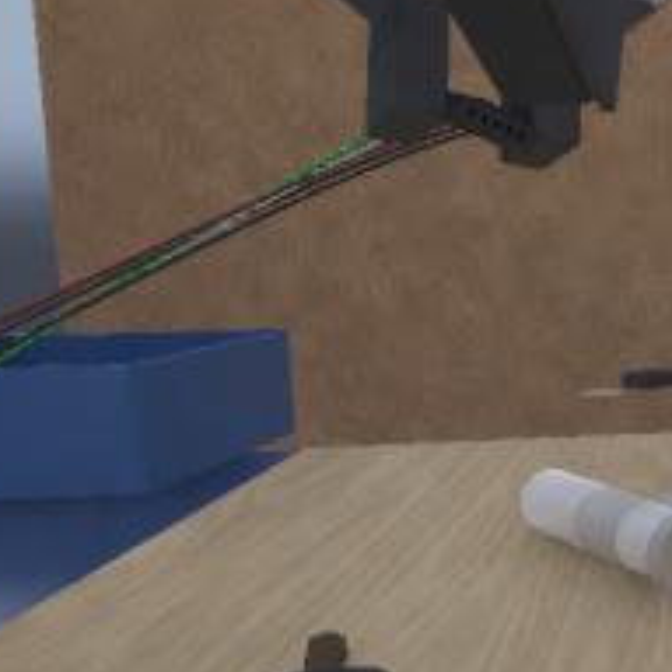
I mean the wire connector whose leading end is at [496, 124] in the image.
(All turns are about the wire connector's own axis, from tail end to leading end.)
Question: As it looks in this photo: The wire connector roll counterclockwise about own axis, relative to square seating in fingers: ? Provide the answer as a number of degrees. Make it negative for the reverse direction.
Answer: -14.9
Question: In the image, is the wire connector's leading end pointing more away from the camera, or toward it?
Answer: Toward
